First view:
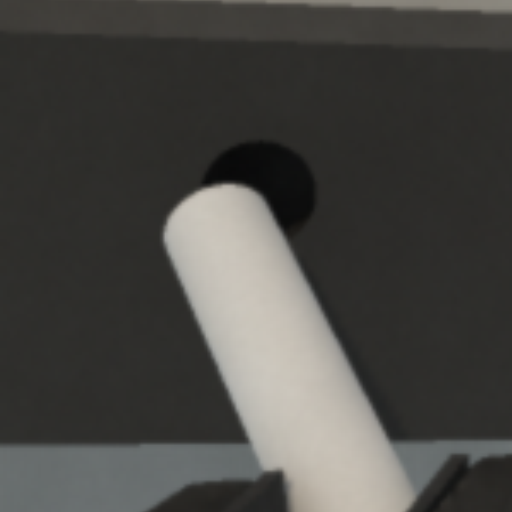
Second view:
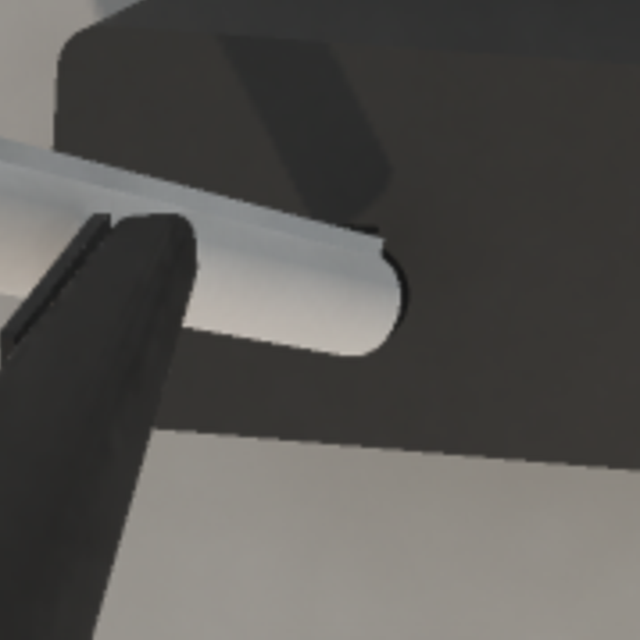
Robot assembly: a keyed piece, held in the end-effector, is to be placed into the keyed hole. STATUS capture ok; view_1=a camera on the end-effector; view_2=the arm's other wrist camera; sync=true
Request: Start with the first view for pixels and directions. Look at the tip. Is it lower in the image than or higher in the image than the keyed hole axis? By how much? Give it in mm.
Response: Lower, 1.1 mm
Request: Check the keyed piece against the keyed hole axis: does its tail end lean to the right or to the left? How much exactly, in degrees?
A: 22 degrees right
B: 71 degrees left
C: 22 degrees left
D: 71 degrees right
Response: A
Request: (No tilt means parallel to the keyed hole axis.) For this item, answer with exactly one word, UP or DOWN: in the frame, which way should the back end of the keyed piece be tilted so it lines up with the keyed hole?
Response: UP
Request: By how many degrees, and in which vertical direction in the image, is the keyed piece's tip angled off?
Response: 24° up
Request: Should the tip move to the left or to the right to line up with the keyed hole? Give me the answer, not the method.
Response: Right
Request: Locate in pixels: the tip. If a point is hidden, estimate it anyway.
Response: (216, 223)
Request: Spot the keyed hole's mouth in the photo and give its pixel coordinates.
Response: (258, 194)
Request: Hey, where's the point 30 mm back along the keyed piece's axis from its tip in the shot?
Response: (332, 468)
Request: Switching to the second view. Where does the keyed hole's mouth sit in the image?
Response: (355, 293)
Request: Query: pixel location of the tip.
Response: (362, 305)
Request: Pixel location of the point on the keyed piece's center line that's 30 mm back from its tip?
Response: (90, 246)
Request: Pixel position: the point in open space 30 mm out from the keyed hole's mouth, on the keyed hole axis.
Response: (236, 443)
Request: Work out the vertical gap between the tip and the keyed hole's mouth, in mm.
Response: 5.9 mm
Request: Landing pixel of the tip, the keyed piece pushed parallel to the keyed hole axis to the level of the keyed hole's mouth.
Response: (381, 280)
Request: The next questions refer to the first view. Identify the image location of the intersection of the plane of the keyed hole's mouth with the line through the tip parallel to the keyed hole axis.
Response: (230, 209)
